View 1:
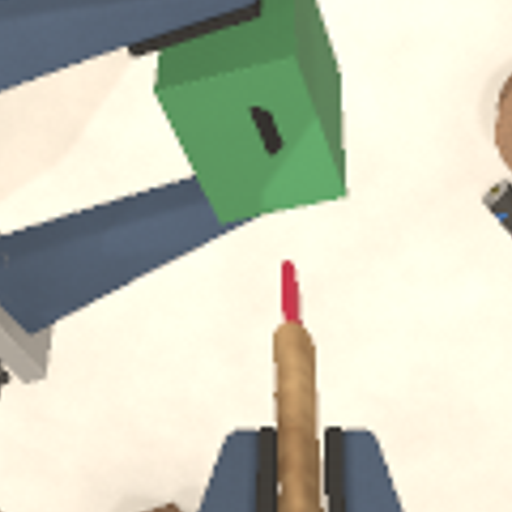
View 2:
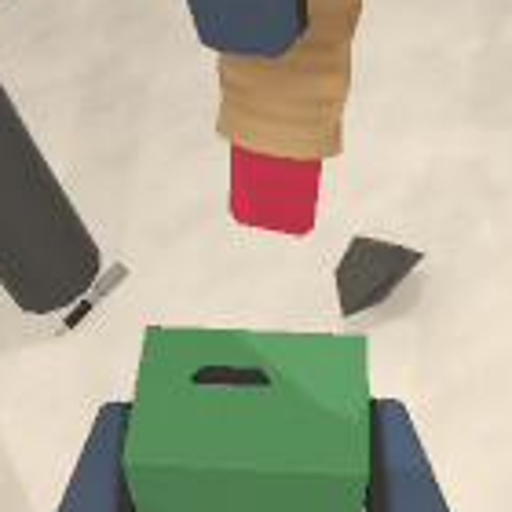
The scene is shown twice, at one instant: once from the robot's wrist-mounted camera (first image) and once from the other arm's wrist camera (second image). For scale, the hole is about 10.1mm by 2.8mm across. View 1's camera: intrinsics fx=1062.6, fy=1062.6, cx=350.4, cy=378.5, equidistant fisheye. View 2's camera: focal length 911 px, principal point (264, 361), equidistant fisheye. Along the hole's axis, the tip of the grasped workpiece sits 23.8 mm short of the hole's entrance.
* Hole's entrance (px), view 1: (267, 130)
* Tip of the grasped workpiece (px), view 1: (291, 275)
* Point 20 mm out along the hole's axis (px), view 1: (266, 232)
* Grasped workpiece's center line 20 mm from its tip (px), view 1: (296, 406)
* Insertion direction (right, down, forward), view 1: [-0.04, -0.82, 0.56]
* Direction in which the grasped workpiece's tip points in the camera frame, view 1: [-0.06, -0.85, 0.52]
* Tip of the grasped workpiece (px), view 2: (272, 226)
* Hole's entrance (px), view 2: (231, 375)
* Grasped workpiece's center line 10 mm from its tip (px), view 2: (277, 152)
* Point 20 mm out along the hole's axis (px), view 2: (224, 262)
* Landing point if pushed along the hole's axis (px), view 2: (272, 365)
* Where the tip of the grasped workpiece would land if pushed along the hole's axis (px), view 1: (290, 151)
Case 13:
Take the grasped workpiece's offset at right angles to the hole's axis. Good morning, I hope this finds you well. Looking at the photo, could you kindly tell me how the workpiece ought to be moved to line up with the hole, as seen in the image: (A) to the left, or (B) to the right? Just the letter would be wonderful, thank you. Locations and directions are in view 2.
A
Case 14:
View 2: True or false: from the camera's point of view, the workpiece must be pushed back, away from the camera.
False
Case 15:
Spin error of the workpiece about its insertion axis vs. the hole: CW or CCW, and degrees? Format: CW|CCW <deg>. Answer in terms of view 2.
CW 10
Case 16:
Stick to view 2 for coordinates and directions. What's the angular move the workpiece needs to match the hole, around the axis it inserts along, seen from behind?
10 degrees counterclockwise
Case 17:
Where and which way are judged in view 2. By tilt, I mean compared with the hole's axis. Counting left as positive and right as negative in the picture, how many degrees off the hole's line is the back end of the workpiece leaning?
-3°
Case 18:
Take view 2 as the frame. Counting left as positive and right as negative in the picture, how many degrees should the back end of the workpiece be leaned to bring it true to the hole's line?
3°
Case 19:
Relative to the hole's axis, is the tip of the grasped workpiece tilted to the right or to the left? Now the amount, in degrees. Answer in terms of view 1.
1 degree left
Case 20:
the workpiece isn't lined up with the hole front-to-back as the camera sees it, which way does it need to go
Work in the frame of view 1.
forward, toward the camera
